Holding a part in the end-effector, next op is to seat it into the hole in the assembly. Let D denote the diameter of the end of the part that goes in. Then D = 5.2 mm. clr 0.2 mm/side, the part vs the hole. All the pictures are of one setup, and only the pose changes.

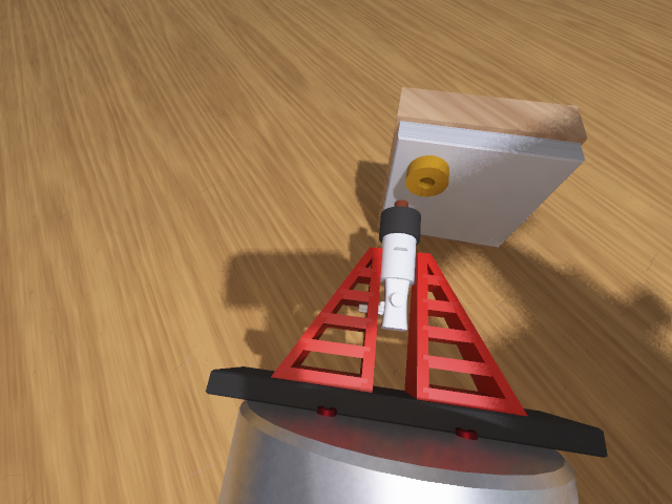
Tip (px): (401, 203)
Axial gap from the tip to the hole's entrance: 11 mm

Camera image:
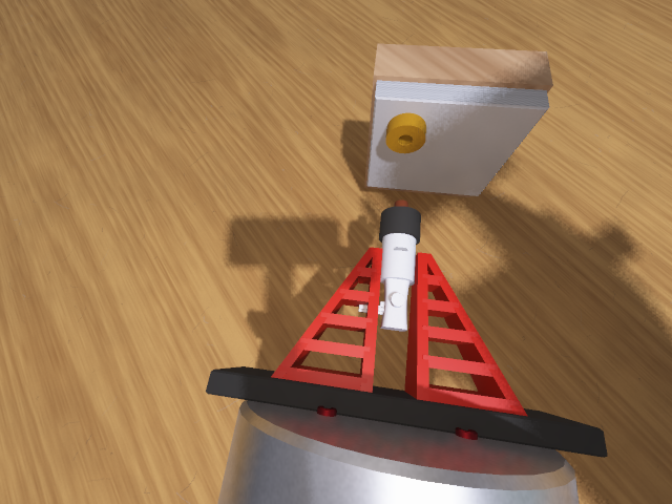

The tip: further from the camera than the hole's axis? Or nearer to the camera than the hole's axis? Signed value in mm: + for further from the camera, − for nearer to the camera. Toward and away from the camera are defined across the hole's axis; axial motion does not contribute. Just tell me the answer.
0
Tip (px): (401, 203)
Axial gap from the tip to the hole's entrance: 30 mm
